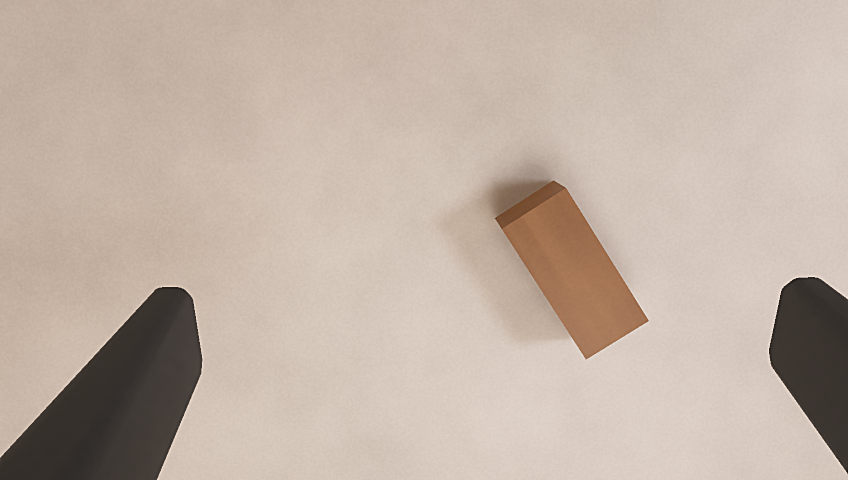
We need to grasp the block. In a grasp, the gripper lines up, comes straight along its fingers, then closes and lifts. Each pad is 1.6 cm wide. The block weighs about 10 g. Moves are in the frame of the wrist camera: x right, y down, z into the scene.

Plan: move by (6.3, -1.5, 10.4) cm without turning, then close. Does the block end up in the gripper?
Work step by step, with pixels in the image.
Open fingertips: (530, 234) and (836, 229)
Their height above the table: 1.1 cm
Way in: a finger hits the block at (528, 269).
Answer: No.
